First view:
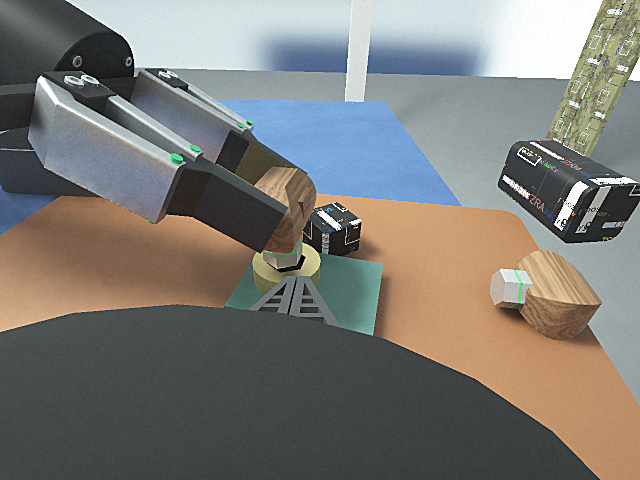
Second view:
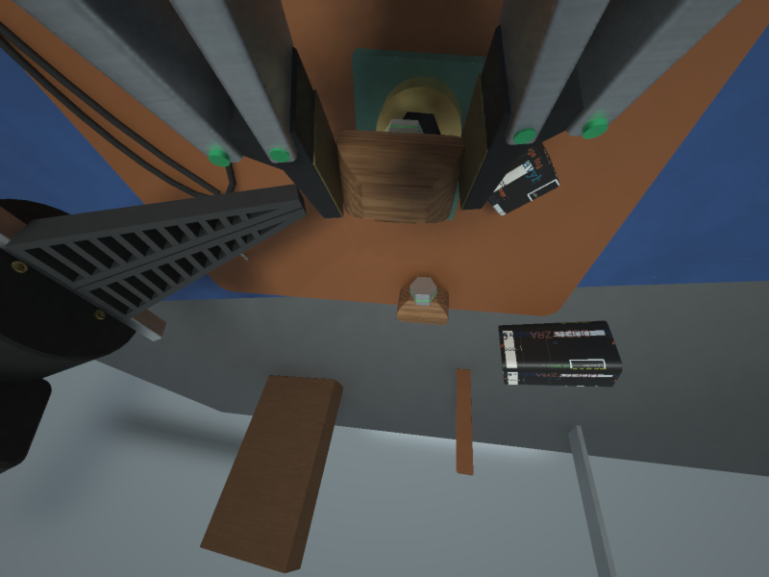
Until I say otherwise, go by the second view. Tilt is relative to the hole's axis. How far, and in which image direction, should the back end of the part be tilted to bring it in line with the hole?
2° to the left

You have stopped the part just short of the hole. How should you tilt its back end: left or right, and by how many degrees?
Left, 2°

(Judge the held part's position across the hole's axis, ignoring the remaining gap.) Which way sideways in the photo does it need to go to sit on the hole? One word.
right

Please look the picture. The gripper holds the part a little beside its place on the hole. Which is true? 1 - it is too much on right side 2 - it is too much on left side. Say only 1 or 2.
2

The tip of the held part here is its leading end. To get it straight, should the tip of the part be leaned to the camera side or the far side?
Lean it 3° to the camera side.

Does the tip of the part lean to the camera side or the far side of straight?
It leans to the far side, by 3°.
